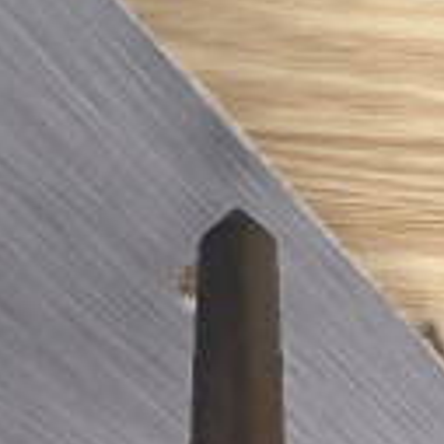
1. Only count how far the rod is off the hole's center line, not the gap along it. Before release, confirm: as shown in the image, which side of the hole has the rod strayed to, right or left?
Right

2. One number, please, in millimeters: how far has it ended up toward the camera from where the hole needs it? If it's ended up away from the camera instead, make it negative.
+15.5 mm

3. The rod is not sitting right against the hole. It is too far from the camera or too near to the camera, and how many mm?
Too near to the camera, by 15.5 mm.

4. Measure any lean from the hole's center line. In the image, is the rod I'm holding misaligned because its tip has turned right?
Yes

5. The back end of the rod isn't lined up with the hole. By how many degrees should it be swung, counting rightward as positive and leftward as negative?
+5°
